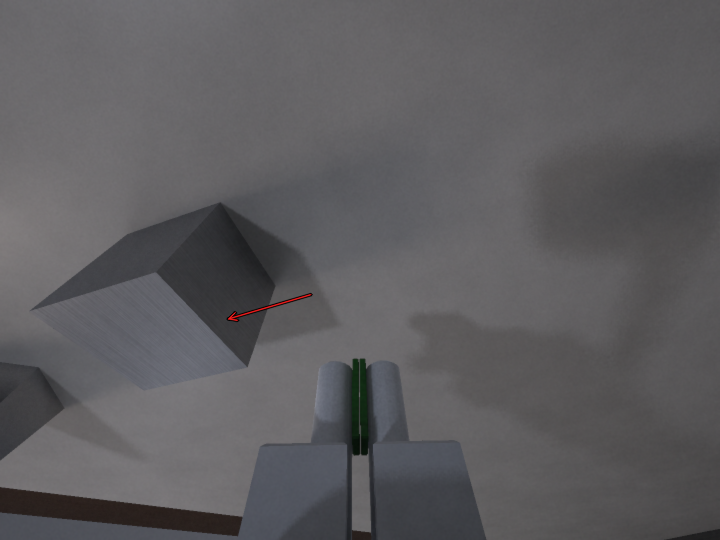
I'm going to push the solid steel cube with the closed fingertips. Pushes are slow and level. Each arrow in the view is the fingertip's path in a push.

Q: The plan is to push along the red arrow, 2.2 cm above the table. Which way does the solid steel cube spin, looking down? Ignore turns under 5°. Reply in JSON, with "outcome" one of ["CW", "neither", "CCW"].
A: {"outcome": "CW"}
